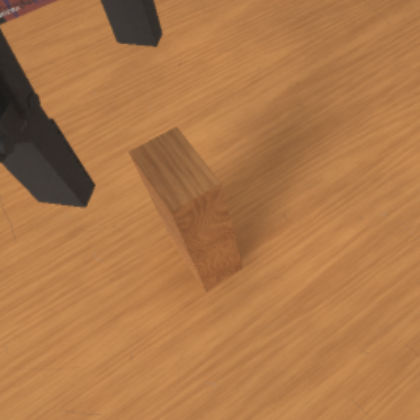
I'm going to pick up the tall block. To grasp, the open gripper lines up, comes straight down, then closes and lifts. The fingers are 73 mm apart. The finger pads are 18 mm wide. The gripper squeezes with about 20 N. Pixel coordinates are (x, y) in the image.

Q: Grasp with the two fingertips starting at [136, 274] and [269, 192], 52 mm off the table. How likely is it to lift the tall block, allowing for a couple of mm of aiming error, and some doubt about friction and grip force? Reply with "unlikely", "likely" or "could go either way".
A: likely
